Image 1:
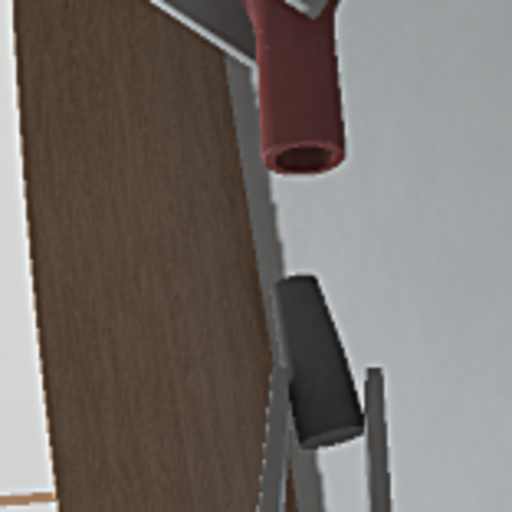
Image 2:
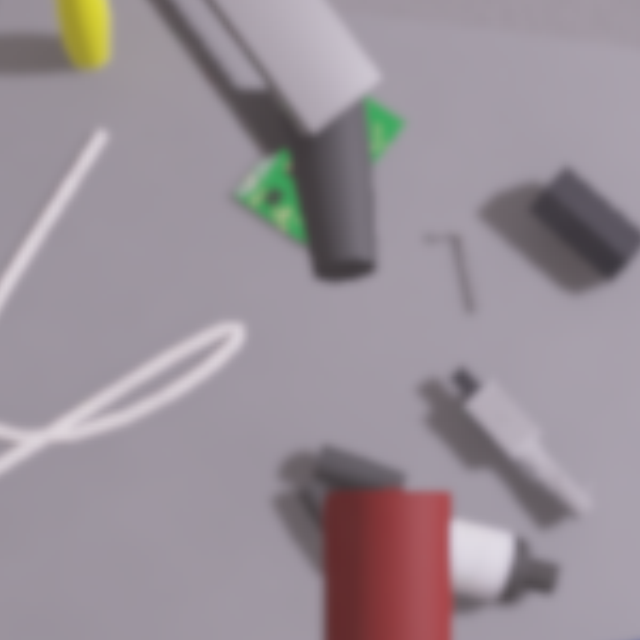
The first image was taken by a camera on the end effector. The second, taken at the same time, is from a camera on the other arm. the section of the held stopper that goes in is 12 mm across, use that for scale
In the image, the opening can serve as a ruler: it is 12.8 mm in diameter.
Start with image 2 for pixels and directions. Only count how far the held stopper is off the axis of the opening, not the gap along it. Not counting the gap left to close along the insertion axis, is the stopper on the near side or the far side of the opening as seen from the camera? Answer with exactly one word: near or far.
near

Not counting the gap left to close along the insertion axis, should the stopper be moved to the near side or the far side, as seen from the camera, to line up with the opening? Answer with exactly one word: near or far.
far

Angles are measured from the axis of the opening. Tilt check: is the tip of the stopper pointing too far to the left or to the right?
right

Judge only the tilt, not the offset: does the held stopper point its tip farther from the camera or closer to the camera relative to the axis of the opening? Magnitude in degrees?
closer, 8°

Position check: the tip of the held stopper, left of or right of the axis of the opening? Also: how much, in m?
left, 0.006 m

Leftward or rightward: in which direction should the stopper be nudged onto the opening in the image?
Rightward
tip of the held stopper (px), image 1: (293, 284)
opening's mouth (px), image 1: (304, 159)
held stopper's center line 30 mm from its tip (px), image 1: (332, 430)
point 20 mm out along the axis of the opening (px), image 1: (311, 247)
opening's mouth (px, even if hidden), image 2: (388, 492)
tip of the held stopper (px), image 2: (345, 271)
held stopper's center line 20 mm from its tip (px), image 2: (328, 141)
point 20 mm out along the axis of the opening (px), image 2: (388, 351)
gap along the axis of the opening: 0.030 m
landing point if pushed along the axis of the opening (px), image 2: (344, 490)
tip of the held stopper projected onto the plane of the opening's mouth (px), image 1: (284, 143)

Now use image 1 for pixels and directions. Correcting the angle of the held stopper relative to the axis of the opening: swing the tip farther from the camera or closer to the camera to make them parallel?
closer

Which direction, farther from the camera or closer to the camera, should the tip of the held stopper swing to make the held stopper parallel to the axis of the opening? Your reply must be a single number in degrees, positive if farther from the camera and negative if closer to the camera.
-4
